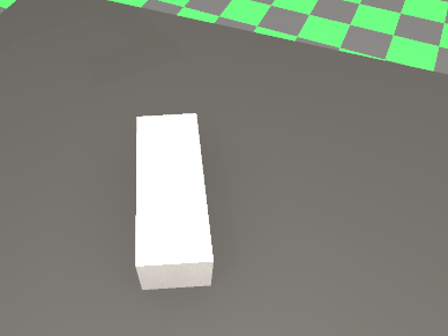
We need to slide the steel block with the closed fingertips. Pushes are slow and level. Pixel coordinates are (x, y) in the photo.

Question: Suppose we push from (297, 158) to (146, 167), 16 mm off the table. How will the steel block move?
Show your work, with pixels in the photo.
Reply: In the photo, it goes mostly left.
The center of mass is at (171, 195). Projected to the push's height, it's at (170, 189).
The push's line passes above the center of mass.
Pushing left, above the center of mass, turns it counterclockwise.
Answer: It slides, and turns counterclockwise by about 40° (seen from above).
